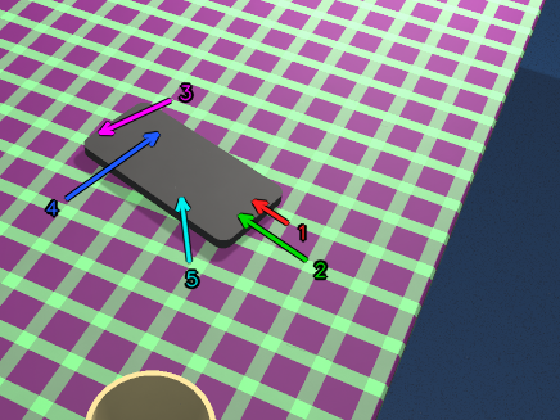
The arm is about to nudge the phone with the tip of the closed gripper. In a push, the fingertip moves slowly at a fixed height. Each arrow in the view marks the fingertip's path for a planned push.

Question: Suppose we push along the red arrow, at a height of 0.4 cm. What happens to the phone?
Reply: It slides along with almost no turn.
